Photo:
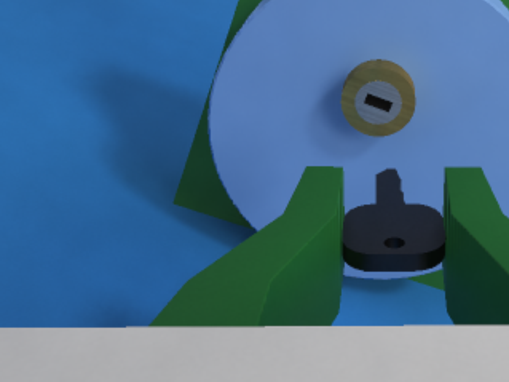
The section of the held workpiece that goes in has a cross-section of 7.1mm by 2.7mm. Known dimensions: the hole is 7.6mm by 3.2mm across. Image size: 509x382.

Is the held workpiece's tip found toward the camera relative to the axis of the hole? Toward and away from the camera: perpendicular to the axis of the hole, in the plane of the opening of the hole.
no
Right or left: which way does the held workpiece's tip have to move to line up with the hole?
left
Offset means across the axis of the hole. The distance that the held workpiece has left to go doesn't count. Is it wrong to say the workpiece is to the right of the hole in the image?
No
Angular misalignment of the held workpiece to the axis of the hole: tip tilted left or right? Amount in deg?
left, 1 degree
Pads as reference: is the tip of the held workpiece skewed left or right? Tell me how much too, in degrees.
left, 1 degree
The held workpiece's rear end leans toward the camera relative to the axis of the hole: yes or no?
yes
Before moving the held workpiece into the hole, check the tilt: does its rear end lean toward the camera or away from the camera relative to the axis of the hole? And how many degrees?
toward, 3 degrees
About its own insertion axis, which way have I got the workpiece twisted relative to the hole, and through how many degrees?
Counterclockwise, through 21 degrees.
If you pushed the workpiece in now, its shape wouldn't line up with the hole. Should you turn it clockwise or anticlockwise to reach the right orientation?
Turn it clockwise.
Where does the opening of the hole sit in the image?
(378, 102)
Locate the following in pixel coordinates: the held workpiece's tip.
(391, 174)
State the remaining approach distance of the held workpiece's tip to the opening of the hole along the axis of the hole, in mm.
37.8 mm
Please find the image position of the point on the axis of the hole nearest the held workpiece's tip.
(374, 165)
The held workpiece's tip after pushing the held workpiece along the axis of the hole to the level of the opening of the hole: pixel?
(392, 110)
